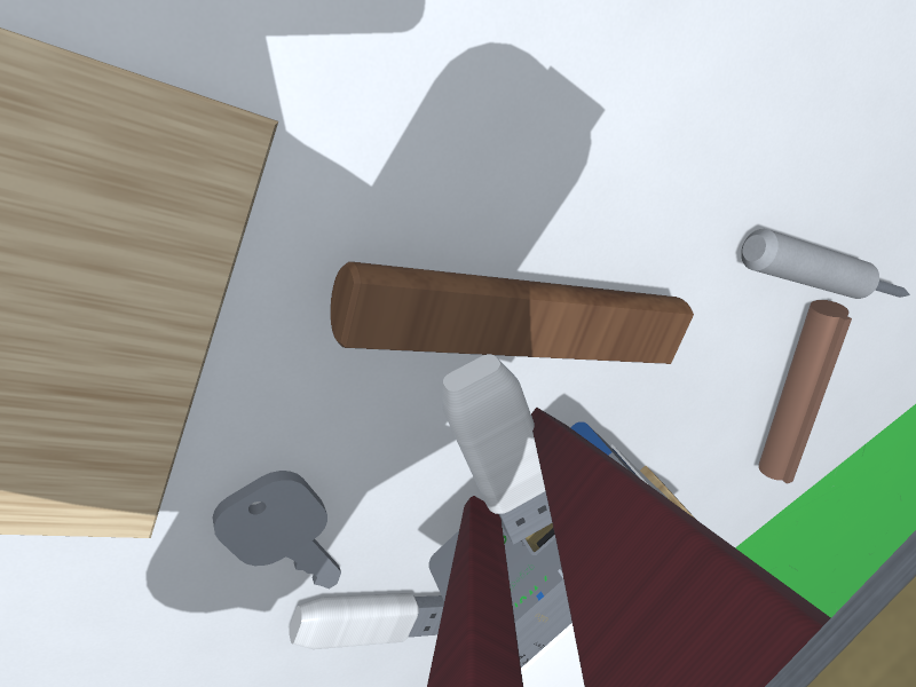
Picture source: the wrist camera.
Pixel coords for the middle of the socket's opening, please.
(548, 527)
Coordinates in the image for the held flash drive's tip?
(533, 524)
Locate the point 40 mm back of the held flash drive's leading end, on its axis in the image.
(480, 395)
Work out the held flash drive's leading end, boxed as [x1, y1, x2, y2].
[504, 504, 561, 545]
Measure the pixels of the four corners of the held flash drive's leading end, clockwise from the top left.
(504, 530), (552, 504), (561, 518), (513, 545)
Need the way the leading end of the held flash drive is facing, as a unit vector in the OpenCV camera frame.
[0.30, 0.75, 0.59]
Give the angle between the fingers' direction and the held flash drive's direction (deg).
71°
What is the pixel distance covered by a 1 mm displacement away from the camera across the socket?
3.5
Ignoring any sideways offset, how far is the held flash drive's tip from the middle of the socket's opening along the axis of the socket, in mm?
10.5 mm
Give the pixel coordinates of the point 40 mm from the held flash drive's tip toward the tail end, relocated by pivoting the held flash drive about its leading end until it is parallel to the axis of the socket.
(419, 443)
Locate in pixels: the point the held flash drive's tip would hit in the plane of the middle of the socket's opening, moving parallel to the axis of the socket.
(557, 541)
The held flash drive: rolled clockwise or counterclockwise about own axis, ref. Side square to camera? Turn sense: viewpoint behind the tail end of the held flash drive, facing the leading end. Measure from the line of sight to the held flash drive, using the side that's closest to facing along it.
counterclockwise
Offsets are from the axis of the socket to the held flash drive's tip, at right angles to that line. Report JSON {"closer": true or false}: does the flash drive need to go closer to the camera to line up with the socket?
{"closer": false}
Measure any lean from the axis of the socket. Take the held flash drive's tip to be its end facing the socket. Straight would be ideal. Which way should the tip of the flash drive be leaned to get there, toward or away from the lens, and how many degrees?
Toward the lens, 5°
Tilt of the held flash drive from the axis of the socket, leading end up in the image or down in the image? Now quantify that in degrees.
down, 20°
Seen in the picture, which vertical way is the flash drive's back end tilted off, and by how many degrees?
Up, 20°
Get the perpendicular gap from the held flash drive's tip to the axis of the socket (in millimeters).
4.4 mm
